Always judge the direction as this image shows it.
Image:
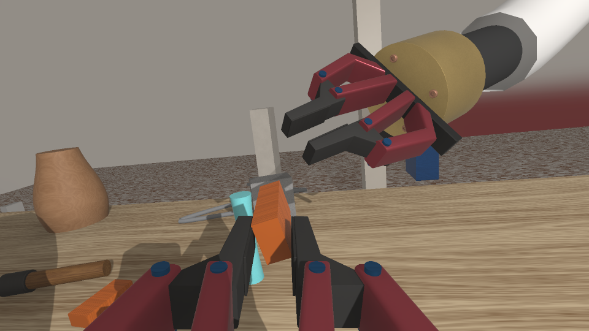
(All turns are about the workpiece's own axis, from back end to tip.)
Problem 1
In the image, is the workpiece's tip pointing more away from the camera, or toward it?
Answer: Away
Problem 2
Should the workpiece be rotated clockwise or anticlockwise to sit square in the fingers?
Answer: Clockwise
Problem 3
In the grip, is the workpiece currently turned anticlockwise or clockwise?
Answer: Anticlockwise
